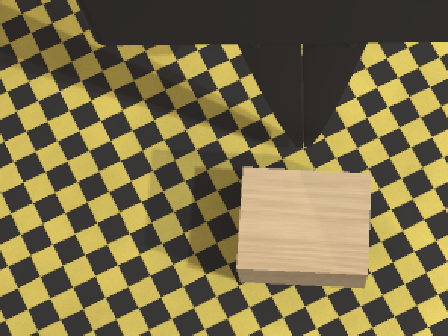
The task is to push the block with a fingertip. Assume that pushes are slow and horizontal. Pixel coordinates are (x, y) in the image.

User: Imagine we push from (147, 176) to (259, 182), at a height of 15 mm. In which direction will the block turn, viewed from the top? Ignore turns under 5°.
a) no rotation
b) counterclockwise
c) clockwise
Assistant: c
